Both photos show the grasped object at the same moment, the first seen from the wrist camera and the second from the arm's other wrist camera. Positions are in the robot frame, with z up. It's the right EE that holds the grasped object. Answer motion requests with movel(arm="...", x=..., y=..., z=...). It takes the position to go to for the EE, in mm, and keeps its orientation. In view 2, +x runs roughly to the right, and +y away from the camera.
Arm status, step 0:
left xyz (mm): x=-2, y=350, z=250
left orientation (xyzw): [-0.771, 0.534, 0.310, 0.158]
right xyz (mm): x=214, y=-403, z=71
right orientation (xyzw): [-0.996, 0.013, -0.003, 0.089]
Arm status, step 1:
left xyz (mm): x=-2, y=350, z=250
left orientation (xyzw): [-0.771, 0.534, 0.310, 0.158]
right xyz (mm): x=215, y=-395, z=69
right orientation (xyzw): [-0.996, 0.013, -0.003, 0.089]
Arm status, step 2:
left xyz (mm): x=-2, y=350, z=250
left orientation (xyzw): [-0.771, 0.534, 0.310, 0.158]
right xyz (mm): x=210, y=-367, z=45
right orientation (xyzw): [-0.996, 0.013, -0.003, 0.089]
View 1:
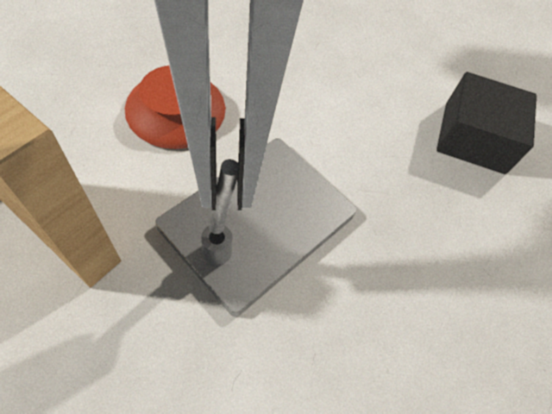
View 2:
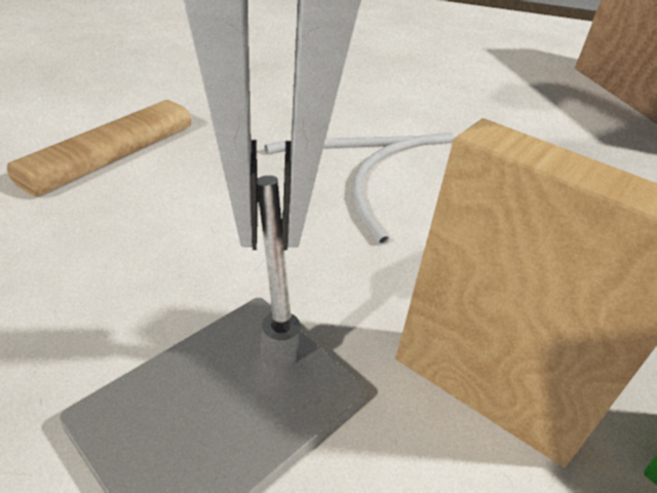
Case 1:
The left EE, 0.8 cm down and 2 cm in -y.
movel(arm="left", x=-2, y=330, z=242)

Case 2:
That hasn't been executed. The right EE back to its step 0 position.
movel(arm="right", x=214, y=-403, z=71)

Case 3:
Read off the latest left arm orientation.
[-0.771, 0.534, 0.310, 0.158]
